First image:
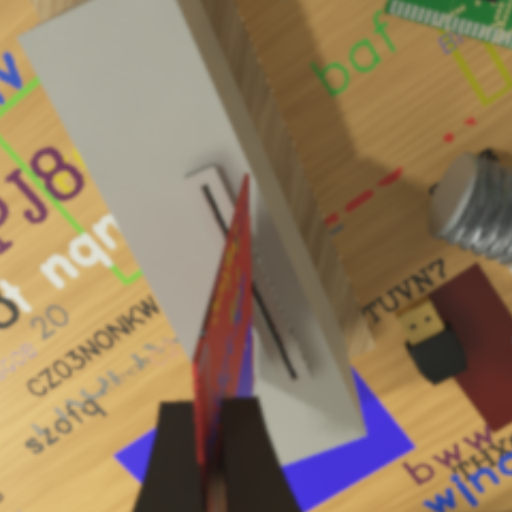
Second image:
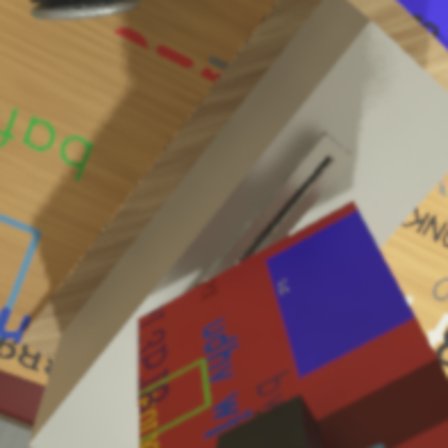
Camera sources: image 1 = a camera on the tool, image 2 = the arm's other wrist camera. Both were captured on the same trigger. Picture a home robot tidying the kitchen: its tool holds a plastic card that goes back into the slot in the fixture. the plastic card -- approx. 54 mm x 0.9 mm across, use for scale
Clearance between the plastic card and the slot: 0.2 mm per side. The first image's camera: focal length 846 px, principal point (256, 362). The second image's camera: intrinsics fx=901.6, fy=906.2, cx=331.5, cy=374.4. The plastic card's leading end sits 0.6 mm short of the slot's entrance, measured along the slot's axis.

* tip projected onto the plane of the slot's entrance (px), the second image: (244, 260)
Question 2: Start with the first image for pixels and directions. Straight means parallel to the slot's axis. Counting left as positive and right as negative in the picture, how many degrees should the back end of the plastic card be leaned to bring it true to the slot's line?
-5°
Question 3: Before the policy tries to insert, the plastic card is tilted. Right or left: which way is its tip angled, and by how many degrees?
Right, 5 degrees
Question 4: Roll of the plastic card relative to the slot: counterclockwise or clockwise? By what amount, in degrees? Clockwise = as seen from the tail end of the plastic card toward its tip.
clockwise, 22°
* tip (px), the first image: (250, 284)
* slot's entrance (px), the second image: (248, 255)
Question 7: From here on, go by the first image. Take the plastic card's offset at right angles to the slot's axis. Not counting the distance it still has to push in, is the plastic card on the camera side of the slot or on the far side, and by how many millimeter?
On the camera side, 1.3 mm.
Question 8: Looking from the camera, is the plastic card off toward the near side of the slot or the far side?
Near side
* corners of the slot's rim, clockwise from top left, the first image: (203, 191), (209, 188), (296, 374), (291, 376)
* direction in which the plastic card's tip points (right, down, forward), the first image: [0.07, -0.49, 0.87]
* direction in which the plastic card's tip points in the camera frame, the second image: [-0.18, -0.54, 0.82]
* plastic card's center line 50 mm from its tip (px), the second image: (274, 387)
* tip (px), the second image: (244, 261)
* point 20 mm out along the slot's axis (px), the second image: (253, 292)
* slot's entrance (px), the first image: (252, 288)
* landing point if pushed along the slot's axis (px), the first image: (250, 283)
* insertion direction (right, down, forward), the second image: [-0.13, -0.48, 0.87]
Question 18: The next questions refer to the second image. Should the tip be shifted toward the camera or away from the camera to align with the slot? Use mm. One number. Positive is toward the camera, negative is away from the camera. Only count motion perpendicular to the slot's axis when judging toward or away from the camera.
1.0
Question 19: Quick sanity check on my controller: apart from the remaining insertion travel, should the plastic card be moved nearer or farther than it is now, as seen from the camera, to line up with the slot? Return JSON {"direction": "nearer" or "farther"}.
{"direction": "nearer"}
